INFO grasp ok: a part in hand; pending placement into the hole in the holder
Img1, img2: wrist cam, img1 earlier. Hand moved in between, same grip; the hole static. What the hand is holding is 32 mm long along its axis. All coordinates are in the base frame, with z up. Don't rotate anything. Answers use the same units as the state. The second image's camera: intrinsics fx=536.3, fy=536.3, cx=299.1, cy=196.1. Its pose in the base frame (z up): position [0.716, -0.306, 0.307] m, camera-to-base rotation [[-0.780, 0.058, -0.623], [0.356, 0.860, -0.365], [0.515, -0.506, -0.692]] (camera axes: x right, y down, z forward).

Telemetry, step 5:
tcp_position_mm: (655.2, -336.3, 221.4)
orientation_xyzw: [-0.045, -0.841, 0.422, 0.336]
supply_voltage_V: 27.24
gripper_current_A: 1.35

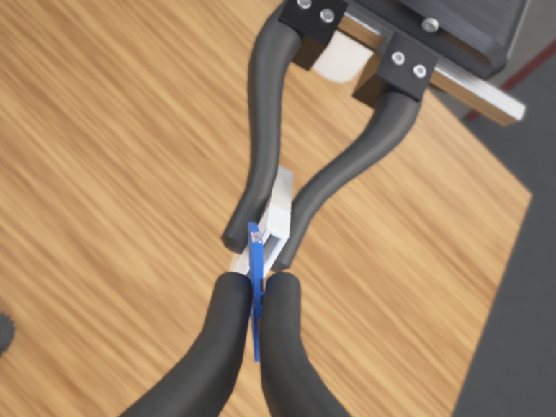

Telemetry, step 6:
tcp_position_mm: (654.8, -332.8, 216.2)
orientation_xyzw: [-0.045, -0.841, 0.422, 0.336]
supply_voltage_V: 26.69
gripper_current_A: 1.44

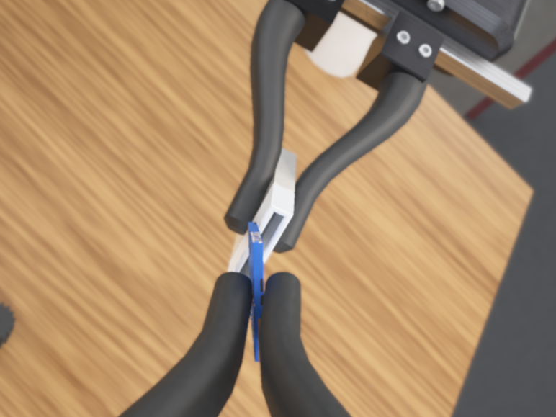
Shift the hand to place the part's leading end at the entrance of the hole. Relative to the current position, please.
(-2.6, -4.0, 0.3)
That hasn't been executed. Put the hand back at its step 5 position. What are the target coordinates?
(655.2, -336.3, 221.4)
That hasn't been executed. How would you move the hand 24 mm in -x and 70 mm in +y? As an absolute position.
(630.8, -262.8, 216.2)
